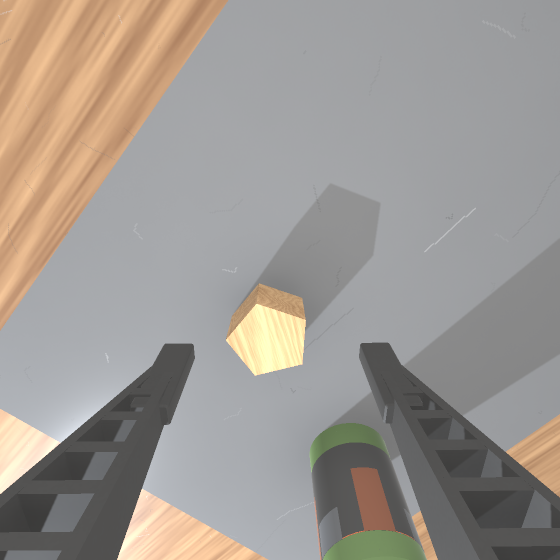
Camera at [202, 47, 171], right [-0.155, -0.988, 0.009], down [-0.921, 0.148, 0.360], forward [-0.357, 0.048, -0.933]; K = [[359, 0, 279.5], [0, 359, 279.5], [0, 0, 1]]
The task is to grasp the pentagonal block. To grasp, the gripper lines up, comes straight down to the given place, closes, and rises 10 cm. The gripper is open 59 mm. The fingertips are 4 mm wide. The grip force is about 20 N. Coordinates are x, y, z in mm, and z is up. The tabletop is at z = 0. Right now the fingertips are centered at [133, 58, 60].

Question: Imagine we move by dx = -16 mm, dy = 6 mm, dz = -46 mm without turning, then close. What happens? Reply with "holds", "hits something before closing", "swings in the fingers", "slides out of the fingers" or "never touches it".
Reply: holds

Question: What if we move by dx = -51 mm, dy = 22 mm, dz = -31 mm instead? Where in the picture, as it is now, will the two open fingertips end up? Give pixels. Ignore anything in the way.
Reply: [188, 412] and [308, 411]

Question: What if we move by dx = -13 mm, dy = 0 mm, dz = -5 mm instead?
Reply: [205, 372] and [359, 372]

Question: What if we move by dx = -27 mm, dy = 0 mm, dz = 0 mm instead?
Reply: [211, 411] and [364, 410]

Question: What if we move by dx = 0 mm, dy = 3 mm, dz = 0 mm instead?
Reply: [186, 352] and [350, 351]
